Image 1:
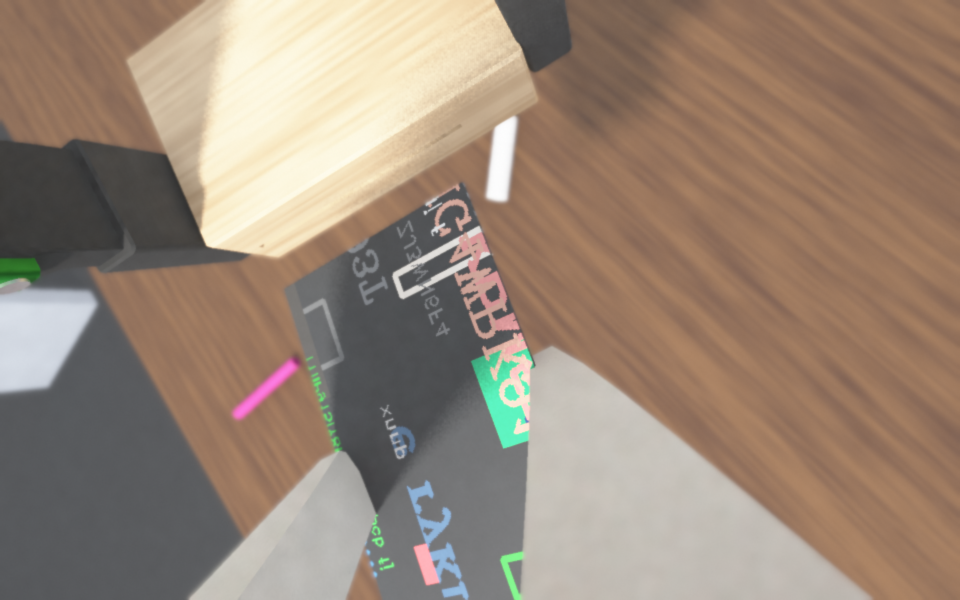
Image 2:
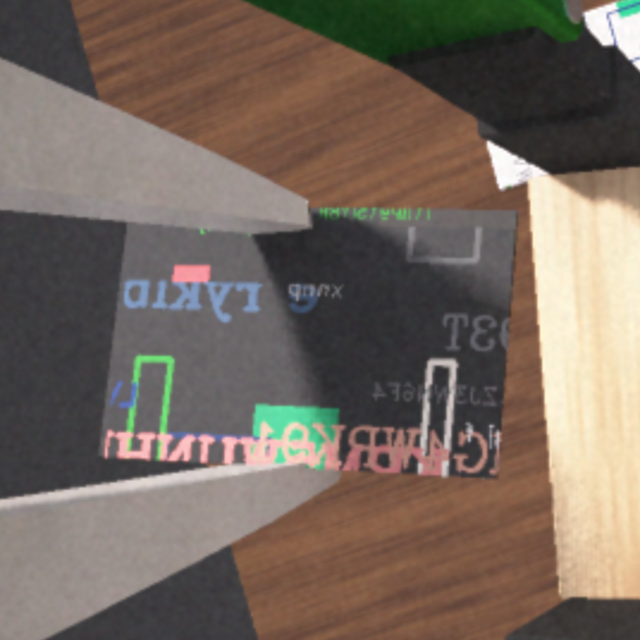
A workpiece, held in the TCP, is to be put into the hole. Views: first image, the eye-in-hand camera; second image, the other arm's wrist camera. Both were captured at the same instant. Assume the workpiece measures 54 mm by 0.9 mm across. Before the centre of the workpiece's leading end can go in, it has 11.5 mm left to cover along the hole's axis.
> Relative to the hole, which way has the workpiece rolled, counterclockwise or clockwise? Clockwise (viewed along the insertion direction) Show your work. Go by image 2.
Across its tip, its midline runs from (497, 471) to (517, 217)
Matched to the hole, that would run from (508, 470) to (507, 209)
So it's rolled about 13° counterclockwise
=> Counterclockwise

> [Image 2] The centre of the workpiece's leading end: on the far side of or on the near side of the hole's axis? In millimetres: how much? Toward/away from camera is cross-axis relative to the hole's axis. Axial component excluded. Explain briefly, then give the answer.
Image 2: tip at (507, 343), hole at (565, 356)
Image 1: tip at (365, 240), hole at (356, 189)
Let g be the gap along the axis, d the offset away from image 2's camera, and s the offset downward in image 2
s ≈ -3.1 mm
In image 2 it looks 11.1 mm out along the axis: 0.94 g - 0.34 d = 11.1
In image 1 it looks 10.8 mm out along the axis: 0.92 g + 0.37 d - 0.12 s = 10.8
Solving: g = 11.6 mm, d = -0.6 mm
=> 0.6 mm to the near side

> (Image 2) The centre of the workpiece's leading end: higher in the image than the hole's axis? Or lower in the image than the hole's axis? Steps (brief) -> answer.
Tip at (507, 343), hole at (565, 356)
Gap along the axis ≈ 11.5 mm
Pushed straight in, it lands at (563, 340)
Its miss has a component of 16.0 px toward the top of the picture
Scale that way ≈ 5.14 px/mm
Offset = 16.0 / 5.14 = 3.1 mm
=> Higher

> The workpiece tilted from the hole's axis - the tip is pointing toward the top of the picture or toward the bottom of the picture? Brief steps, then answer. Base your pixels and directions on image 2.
Tip at (507, 343)
50 mm back along its center line: (273, 334)
If it were straight, that would be at (286, 354)
The difference has a component of 20.4 px toward the top of the picture
At about 4.87 px/mm, that's 20.4 / 4.87 = 4.2 mm
Its back end leans asin(4.2 / 50) = 5° that way, so its tip points toward the bottom of the picture
=> Down

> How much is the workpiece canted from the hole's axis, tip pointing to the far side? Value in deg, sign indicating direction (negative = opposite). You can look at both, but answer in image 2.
4

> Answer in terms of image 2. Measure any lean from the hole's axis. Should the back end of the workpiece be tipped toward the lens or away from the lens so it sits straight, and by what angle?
Away from the lens, 4°

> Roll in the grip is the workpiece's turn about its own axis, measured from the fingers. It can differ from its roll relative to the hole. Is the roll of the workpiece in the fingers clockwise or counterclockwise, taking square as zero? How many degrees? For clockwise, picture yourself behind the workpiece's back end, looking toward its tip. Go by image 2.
13° counterclockwise
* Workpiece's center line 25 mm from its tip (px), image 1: (402, 345)
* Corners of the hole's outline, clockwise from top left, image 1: (260, 245), (457, 125), (460, 127), (265, 246)
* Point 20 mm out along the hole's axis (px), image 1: (394, 267)
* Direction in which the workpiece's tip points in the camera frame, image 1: [-0.35, -0.92, 0.17]
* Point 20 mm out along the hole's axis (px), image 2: (471, 360)
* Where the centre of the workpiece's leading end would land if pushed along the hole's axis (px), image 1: (343, 195)
